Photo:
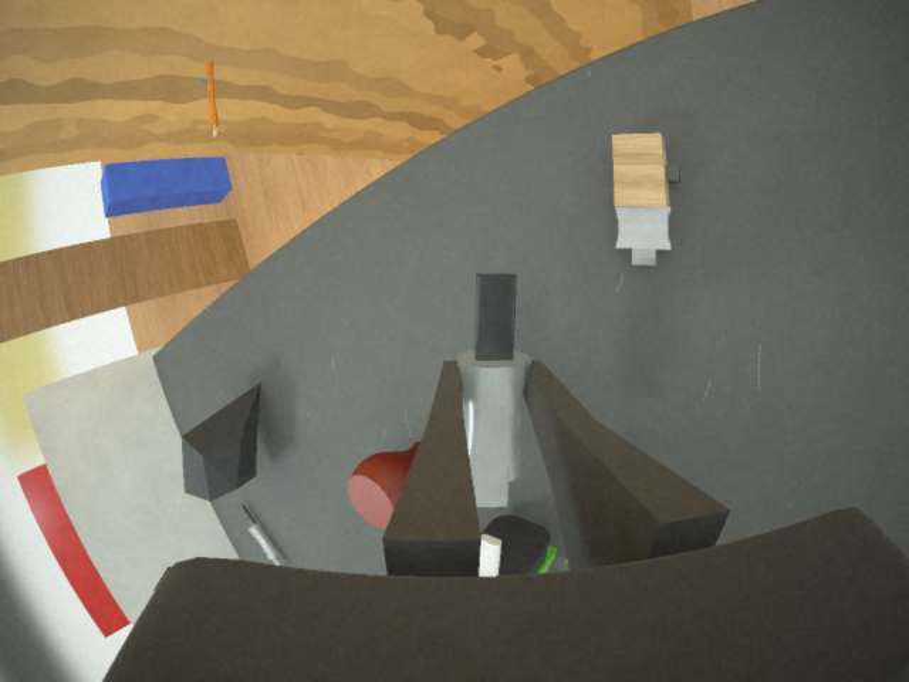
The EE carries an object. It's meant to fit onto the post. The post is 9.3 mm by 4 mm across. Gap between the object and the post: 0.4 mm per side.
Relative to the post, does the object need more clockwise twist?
Yes.
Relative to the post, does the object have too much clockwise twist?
No.
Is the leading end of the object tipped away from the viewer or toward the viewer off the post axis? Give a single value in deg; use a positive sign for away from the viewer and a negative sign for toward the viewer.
0
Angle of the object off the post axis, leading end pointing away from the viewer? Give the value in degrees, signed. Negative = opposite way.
0
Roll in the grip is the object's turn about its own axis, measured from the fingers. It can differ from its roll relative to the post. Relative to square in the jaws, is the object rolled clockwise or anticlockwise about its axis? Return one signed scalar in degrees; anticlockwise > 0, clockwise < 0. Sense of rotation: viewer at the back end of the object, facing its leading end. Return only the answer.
0
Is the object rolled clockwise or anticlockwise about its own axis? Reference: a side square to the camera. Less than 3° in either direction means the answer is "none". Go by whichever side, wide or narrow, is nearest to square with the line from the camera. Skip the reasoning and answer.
anticlockwise
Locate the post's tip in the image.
(490, 540)
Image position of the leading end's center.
(487, 499)
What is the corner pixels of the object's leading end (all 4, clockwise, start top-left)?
(467, 492), (505, 491), (507, 506), (468, 508)
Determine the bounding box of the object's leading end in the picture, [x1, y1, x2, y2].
[467, 491, 507, 508]
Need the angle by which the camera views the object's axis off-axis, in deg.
50°
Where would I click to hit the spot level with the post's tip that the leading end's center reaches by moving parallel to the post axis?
(484, 539)
